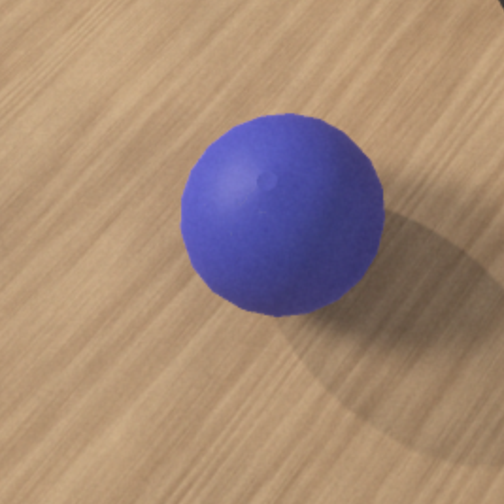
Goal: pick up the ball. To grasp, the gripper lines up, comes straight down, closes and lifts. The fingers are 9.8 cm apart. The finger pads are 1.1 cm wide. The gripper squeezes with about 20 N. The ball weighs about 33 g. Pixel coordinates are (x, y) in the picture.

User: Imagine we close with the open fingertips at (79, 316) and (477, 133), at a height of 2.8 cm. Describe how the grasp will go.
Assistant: It's held firmly, and lifts cleanly.
